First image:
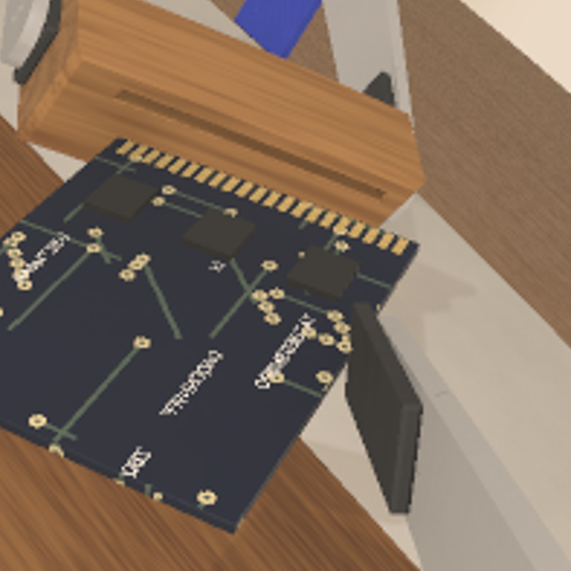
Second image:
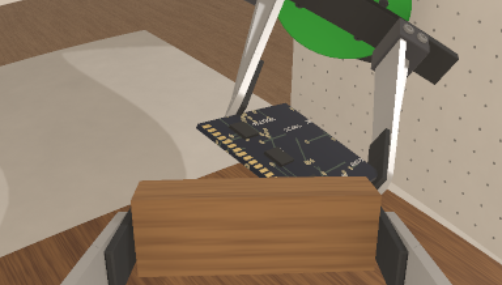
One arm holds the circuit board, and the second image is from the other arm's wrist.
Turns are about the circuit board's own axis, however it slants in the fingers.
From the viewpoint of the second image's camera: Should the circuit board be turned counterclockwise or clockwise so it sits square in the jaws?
clockwise
